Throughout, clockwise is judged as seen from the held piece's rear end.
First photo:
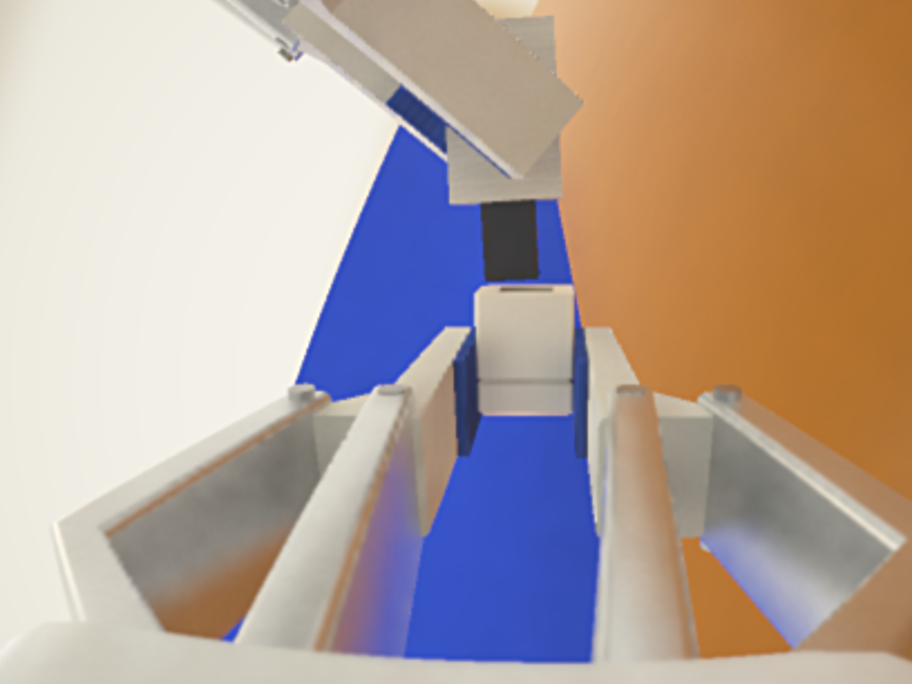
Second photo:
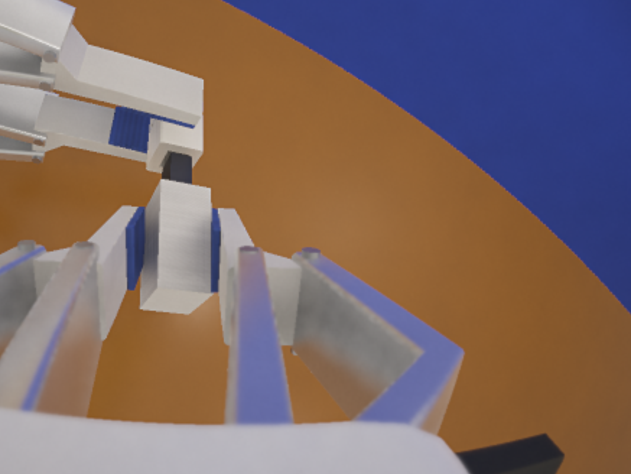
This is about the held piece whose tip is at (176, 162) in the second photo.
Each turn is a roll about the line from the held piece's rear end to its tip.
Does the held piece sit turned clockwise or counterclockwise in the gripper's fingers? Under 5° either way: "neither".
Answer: clockwise
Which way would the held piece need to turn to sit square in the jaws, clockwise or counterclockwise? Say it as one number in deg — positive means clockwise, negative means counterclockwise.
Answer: -19
